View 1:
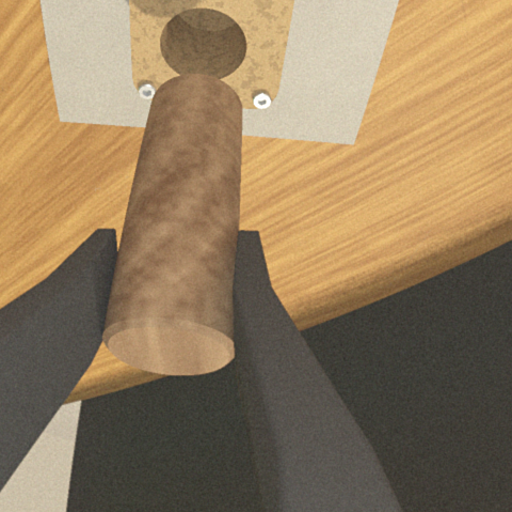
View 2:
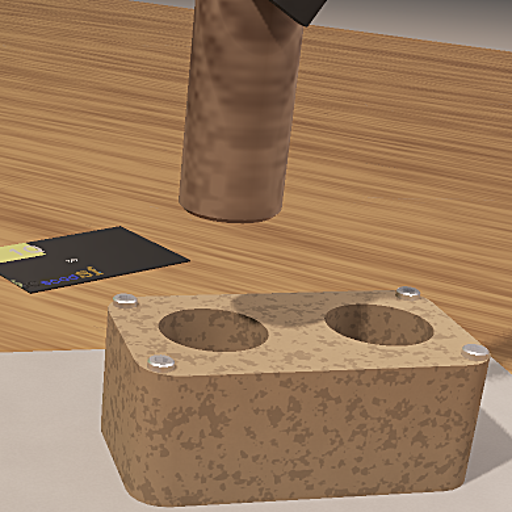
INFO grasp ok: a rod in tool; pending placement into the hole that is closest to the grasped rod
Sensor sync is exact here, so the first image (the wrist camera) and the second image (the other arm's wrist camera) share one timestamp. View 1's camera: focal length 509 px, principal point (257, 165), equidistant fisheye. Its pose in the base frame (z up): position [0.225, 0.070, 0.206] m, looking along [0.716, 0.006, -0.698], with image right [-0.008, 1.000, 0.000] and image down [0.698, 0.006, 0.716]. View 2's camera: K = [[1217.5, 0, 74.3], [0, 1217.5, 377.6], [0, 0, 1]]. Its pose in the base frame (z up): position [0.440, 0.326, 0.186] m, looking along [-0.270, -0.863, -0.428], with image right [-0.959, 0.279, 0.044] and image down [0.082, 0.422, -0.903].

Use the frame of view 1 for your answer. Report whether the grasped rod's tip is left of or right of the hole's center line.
Right
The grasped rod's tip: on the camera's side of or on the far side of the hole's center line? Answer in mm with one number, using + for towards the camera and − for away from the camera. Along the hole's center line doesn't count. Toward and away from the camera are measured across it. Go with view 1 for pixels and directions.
0.8
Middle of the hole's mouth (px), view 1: (203, 46)
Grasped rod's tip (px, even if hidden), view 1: (197, 108)
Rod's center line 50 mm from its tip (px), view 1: (178, 257)
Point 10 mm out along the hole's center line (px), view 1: (200, 63)
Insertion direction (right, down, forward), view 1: [0.00, -0.72, 0.70]
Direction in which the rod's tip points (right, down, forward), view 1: [0.00, -0.72, 0.70]
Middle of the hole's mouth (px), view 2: (213, 329)
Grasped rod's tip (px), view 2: (229, 208)
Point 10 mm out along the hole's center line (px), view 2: (216, 294)
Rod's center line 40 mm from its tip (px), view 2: (245, 47)
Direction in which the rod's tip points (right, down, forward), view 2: [-0.04, 0.90, 0.43]
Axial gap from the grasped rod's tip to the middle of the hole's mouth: 33.6 mm
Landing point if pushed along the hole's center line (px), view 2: (216, 330)
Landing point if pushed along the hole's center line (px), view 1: (206, 44)
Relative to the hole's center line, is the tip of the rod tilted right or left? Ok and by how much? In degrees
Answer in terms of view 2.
0 degrees
